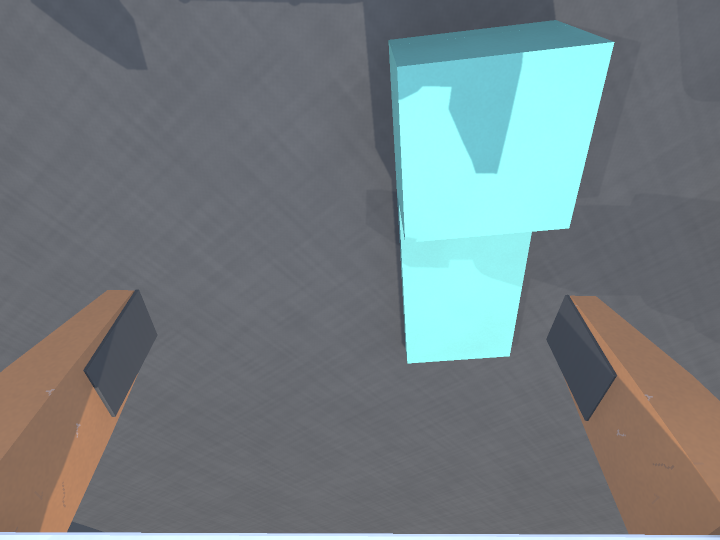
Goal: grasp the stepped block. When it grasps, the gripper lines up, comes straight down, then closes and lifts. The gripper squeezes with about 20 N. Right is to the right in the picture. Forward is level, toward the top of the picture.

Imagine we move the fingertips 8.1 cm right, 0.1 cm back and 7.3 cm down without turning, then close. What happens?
A finger hits the stepped block on the way in.

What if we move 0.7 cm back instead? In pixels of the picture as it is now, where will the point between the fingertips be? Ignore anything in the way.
(353, 335)
